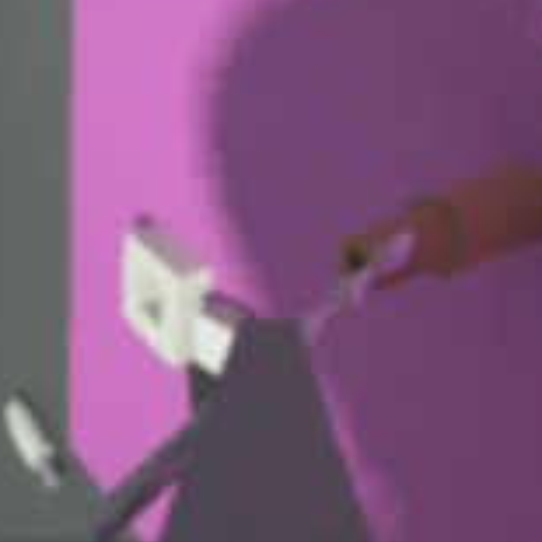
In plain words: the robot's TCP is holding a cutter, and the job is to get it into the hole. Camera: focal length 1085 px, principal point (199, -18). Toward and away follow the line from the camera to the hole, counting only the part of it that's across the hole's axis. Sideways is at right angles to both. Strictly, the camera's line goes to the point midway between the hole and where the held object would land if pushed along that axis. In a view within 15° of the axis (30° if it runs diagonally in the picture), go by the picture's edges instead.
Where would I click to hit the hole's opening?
(356, 264)

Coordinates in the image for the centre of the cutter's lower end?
(408, 241)

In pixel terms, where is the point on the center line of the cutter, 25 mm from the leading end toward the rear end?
(294, 346)

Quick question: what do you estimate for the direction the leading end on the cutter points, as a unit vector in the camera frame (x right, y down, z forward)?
[0.68, -0.36, 0.64]

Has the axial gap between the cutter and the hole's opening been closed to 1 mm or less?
Yes

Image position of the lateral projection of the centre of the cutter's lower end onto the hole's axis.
(354, 265)

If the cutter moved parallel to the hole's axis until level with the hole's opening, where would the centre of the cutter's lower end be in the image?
(410, 240)

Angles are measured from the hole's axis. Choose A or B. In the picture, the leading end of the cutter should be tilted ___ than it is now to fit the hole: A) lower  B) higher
A

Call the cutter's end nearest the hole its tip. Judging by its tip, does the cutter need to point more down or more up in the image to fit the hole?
down

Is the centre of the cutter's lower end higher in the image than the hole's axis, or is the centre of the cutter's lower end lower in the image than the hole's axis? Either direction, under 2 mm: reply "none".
none

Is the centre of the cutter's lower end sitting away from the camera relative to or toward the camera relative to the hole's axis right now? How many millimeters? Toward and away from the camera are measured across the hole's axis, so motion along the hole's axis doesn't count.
13 mm toward

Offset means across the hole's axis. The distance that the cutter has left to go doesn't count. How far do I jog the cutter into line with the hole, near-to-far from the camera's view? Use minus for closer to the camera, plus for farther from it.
+13 mm

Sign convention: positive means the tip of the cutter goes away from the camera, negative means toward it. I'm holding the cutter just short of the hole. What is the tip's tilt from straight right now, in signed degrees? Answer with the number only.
3

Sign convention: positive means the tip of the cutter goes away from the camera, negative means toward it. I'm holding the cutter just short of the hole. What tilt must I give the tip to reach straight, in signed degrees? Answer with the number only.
-3

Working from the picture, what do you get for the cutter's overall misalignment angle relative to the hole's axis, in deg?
16
